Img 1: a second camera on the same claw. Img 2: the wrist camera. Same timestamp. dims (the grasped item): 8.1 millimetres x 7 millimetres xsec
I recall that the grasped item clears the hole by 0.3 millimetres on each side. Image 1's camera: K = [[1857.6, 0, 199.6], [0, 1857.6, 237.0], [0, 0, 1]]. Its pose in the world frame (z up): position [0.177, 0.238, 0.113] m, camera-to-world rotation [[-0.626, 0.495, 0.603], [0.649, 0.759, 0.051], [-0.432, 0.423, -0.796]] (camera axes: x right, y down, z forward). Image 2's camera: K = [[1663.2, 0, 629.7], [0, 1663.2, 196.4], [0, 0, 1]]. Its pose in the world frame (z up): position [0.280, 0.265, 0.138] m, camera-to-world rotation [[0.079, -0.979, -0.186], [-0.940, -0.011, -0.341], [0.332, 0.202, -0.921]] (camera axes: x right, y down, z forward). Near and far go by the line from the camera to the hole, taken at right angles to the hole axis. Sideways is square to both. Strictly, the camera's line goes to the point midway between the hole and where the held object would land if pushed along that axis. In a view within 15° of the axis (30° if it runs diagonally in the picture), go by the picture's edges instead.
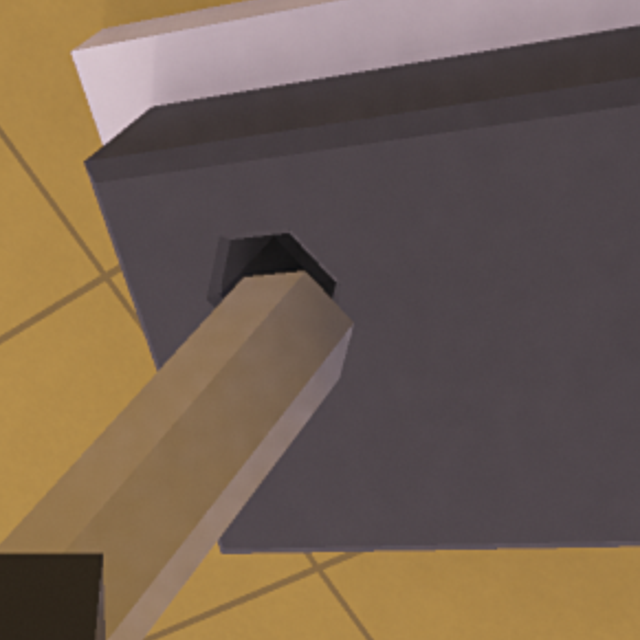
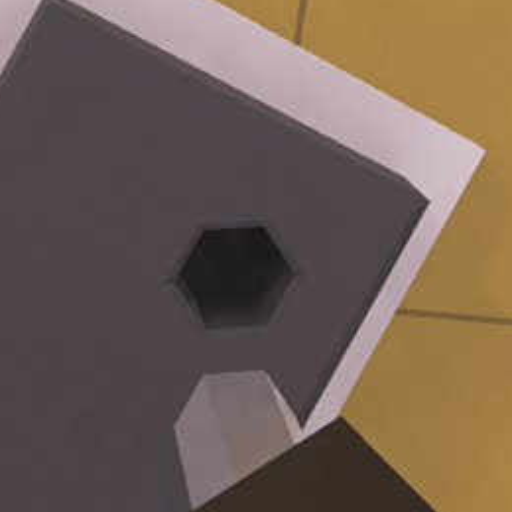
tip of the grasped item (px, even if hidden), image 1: (294, 324)
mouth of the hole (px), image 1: (273, 292)
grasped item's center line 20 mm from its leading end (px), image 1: (139, 511)
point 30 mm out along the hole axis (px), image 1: (43, 548)
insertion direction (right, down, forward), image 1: [0.43, -0.42, 0.80]
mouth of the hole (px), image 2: (236, 280)
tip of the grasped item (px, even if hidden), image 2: (234, 419)
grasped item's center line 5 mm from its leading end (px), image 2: (242, 443)
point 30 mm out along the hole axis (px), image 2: (295, 409)
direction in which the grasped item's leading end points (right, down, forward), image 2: [-0.32, -0.20, 0.92]
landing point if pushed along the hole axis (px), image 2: (219, 374)
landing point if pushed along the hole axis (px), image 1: (358, 249)
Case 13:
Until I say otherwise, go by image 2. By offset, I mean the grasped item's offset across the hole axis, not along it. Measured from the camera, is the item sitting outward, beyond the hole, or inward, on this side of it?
Outward
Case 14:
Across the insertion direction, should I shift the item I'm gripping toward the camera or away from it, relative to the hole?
I should shift it toward the camera.
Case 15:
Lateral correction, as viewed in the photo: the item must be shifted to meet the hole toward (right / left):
Right
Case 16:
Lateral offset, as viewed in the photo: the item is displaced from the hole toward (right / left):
Left
